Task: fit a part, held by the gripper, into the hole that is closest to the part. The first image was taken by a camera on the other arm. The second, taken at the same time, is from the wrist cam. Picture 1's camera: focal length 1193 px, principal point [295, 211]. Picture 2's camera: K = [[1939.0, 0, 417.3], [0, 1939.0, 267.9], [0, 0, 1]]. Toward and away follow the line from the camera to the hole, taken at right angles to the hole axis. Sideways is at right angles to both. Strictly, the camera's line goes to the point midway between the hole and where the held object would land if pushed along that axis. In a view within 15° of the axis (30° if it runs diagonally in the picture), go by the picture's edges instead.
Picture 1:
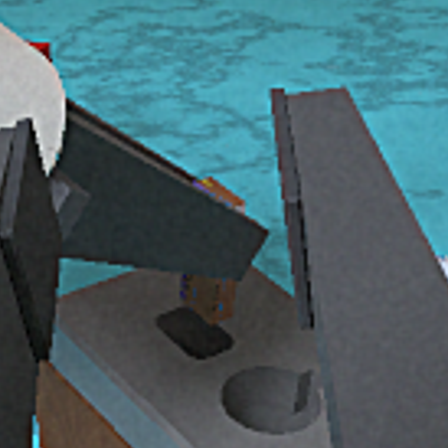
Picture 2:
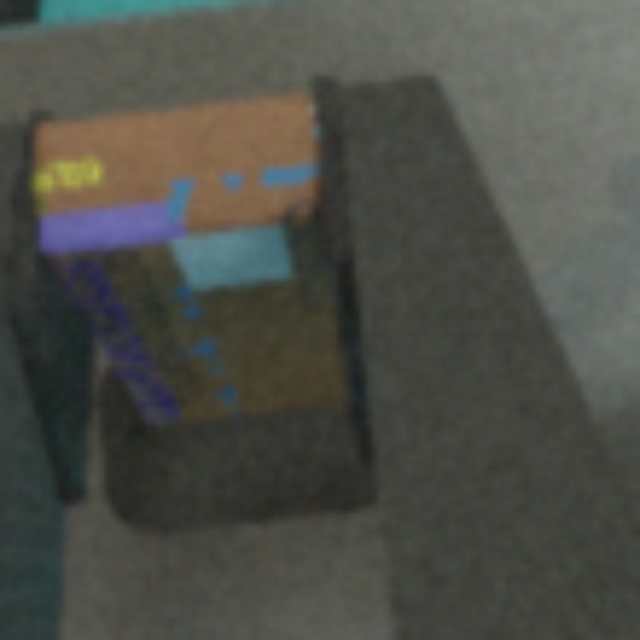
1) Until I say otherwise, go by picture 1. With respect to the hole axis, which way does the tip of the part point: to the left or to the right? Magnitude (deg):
0°

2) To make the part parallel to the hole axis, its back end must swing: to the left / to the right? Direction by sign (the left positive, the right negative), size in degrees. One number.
0

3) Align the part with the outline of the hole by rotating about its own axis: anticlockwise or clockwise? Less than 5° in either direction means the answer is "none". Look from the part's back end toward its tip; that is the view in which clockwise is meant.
none

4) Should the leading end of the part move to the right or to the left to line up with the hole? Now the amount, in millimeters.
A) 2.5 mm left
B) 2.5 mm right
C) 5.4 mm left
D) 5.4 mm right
A

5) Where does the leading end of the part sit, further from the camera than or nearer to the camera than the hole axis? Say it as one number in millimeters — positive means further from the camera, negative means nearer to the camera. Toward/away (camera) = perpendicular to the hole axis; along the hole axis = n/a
0.8

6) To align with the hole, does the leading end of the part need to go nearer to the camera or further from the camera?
nearer
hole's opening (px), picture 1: [194, 331]
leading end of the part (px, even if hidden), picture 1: [205, 307]
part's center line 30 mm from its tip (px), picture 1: [214, 219]
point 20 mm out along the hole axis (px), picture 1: [200, 275]
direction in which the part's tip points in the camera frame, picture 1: [-0.12, 0.84, 0.52]
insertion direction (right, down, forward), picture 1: [-0.12, 0.84, 0.52]
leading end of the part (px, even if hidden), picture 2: [248, 363]
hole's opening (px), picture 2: [249, 424]
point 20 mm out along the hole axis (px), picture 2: [219, 350]
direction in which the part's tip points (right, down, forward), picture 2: [0.02, 0.33, 0.94]
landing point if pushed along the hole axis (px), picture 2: [259, 393]
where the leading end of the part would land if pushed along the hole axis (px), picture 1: [203, 330]
